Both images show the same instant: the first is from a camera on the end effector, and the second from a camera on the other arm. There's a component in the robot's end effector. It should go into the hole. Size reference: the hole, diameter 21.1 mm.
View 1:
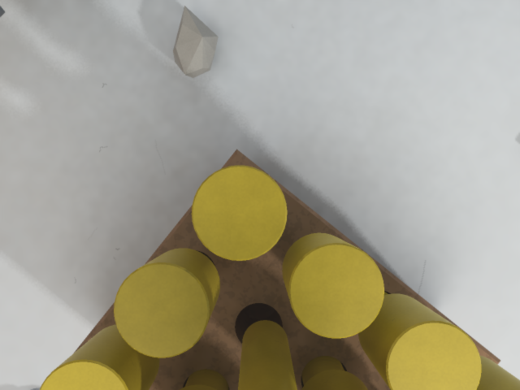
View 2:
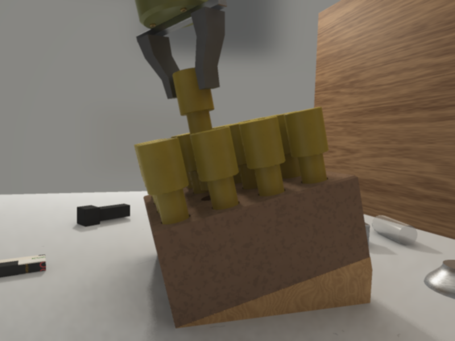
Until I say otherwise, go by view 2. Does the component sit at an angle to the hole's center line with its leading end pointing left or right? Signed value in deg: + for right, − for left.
-1.4

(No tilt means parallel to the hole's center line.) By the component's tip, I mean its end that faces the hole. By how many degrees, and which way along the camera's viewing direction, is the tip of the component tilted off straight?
2.1° toward the camera

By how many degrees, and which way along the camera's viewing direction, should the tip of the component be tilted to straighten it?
2.1° away from the camera

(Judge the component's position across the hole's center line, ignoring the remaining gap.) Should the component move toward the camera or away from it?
toward
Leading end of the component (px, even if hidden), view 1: (265, 341)
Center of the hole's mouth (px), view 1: (258, 326)
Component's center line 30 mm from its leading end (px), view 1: (266, 376)
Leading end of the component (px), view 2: (212, 189)
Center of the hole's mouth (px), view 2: (213, 196)
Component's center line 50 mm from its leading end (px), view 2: (201, 131)
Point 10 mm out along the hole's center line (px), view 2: (210, 185)
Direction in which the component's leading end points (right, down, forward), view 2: [0.18, 0.98, 0.11]
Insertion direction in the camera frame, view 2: [0.20, 0.97, 0.15]
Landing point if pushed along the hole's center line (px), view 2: (213, 195)
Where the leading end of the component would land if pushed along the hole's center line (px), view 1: (264, 336)

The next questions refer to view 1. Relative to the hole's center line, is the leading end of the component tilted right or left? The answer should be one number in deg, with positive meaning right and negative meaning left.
-0.1
